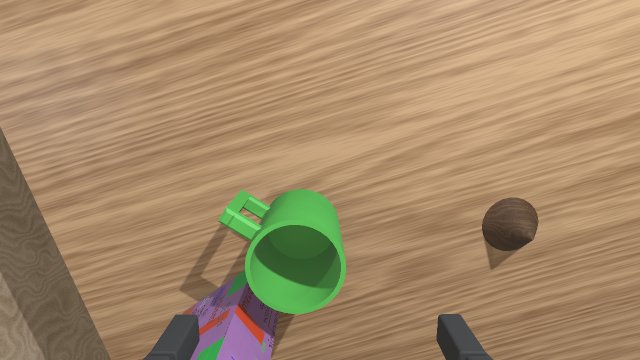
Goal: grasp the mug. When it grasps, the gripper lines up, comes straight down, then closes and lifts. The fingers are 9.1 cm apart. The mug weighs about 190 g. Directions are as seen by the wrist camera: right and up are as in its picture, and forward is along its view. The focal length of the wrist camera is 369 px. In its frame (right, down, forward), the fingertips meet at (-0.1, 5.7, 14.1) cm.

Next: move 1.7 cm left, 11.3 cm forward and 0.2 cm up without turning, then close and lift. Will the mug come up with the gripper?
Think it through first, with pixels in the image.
Open fingertips: (228, 259) and (360, 259)
Their height above the table: 8.4 cm
Way in: clear.
The fingers overlap it by 0.5 cm from their tips.
Width at the pads: 6.7 cm
Once gripped, the pads press on it head-on.
Weight: about 190 g
Center of mass: (292, 237), 0.1 cm horizontally from the middle of where it's gripped
The pads can hold that.
Answer: Yes.

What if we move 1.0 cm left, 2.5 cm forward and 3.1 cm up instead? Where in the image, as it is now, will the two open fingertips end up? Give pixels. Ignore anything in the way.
(195, 236) and (396, 236)
